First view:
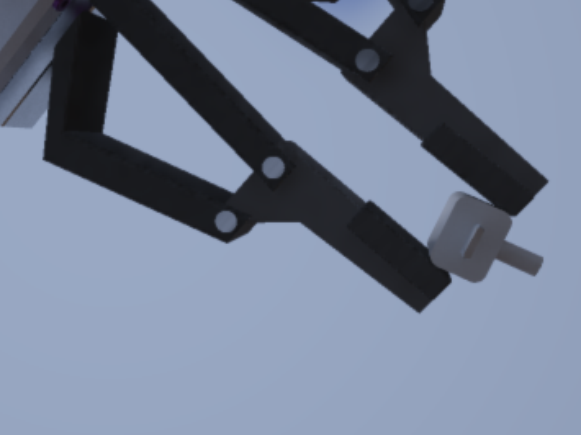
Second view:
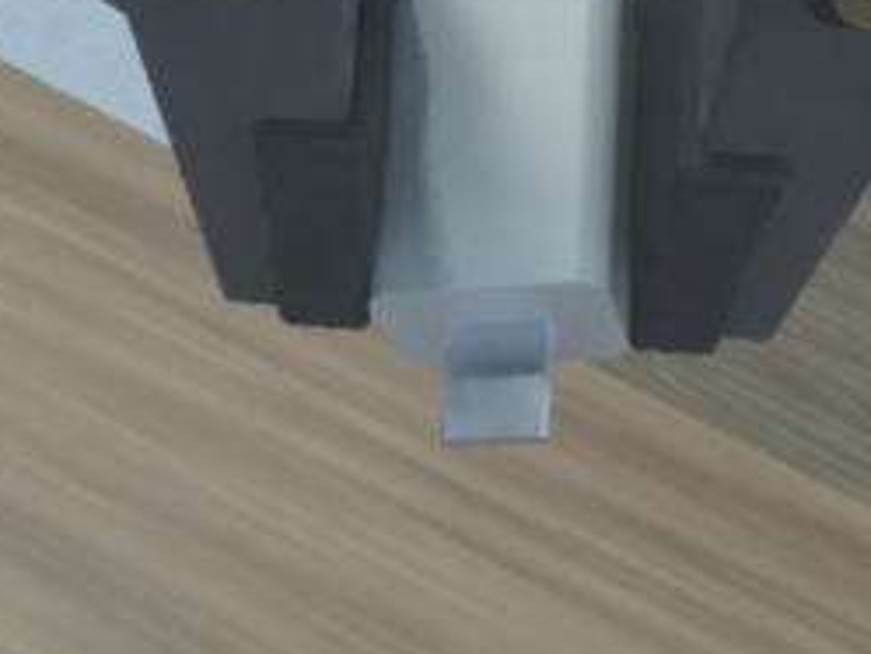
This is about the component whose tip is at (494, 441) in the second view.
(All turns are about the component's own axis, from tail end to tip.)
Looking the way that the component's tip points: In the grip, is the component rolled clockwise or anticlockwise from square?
clockwise
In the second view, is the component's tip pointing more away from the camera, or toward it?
toward
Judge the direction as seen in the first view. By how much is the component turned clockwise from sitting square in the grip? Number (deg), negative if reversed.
-16
